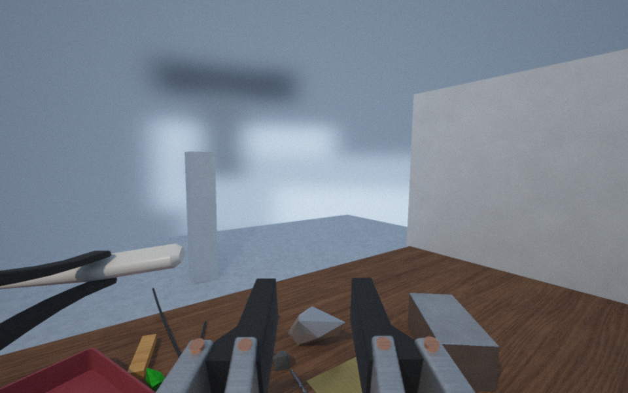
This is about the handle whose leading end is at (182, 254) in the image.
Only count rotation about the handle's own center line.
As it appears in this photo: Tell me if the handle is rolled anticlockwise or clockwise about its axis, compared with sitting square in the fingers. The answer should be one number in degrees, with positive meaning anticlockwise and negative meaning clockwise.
+26

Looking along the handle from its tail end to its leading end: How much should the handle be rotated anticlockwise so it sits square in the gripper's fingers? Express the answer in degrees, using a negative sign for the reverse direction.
+26
